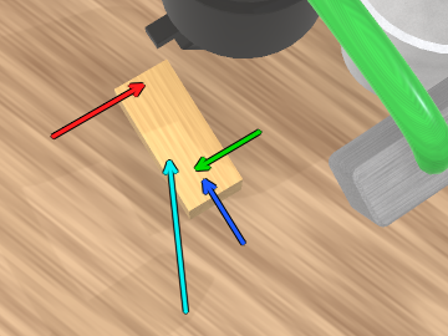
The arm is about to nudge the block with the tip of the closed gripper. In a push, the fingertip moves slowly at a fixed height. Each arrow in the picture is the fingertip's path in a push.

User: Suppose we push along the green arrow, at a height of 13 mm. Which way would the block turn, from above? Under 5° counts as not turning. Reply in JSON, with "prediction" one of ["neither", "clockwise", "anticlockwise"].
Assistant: {"prediction": "clockwise"}
